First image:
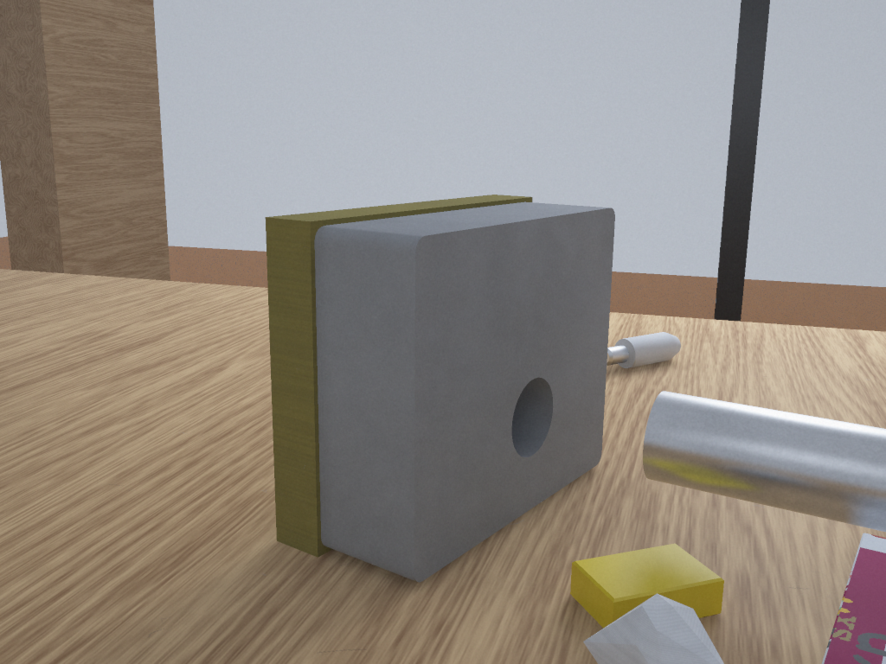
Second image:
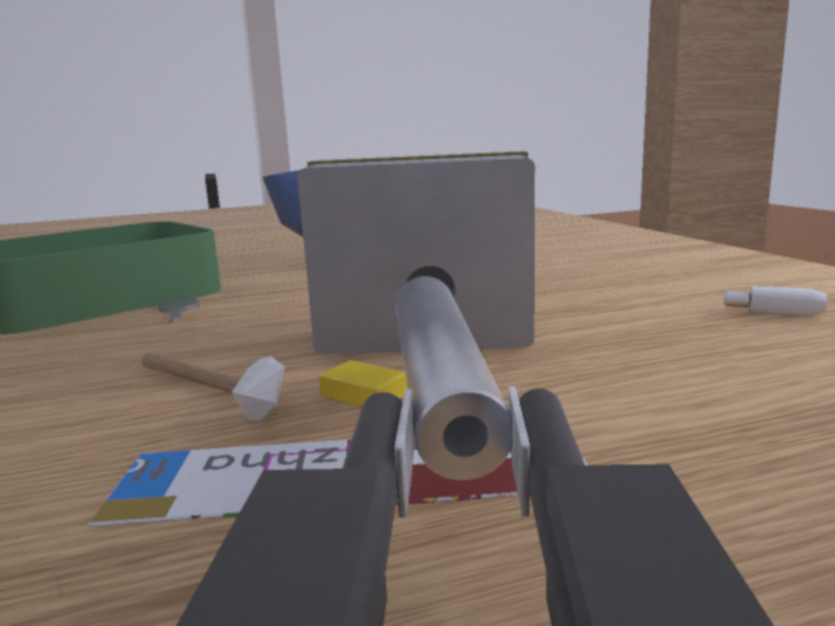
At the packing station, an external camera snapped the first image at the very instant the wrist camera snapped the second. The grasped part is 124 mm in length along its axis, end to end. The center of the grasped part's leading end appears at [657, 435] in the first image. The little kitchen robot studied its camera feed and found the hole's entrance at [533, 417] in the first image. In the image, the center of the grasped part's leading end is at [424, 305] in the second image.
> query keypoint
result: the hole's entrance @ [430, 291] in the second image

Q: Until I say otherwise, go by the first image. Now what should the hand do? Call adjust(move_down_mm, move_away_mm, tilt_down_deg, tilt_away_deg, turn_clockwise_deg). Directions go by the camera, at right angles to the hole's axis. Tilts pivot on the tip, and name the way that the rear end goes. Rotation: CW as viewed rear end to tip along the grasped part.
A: adjust(3.1, 3.5, 1, -5, 0)
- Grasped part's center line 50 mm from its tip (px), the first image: [848, 472]
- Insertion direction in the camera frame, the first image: [-0.81, -0.14, 0.57]
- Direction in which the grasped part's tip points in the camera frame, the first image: [-0.86, -0.14, 0.49]
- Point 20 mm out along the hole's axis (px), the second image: [429, 301]
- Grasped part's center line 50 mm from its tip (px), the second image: [435, 341]
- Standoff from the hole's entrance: 41.8 mm
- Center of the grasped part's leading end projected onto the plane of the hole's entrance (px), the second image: [425, 283]
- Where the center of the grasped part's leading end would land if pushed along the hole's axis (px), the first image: [530, 406]
